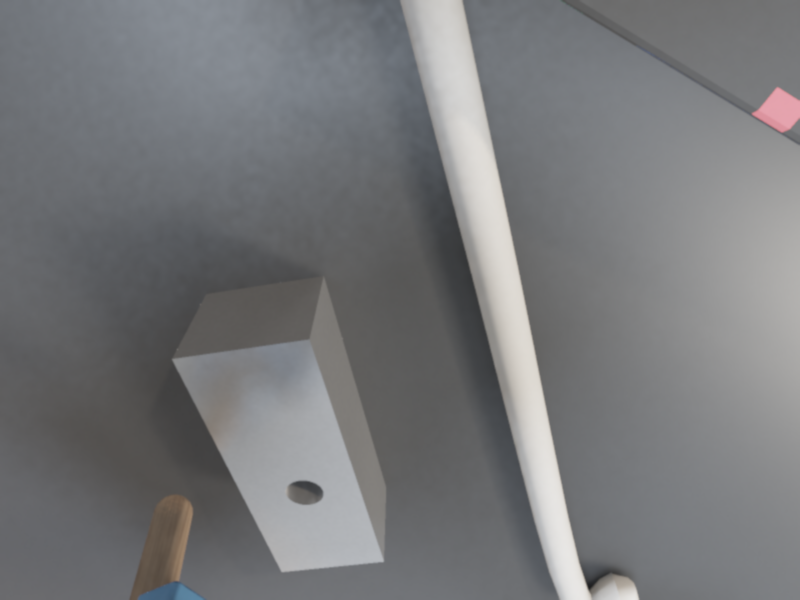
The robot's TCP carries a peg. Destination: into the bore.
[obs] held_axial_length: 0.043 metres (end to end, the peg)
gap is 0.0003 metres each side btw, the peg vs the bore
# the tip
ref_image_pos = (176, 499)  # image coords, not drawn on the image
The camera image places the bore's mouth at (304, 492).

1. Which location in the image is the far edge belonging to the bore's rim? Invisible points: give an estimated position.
(300, 504)
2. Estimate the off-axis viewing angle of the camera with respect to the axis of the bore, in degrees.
52
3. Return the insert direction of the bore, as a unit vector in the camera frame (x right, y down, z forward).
[0.00, -0.56, 0.83]
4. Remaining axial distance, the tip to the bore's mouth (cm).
0.22 cm
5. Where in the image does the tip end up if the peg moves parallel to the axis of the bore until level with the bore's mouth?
(180, 488)
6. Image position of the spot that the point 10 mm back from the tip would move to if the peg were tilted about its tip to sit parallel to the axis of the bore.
(154, 557)
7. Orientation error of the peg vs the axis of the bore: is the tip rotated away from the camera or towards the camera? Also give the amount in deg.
7 degrees away
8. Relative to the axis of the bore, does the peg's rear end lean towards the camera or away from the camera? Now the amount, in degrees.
7 degrees towards
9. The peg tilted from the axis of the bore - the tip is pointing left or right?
Left
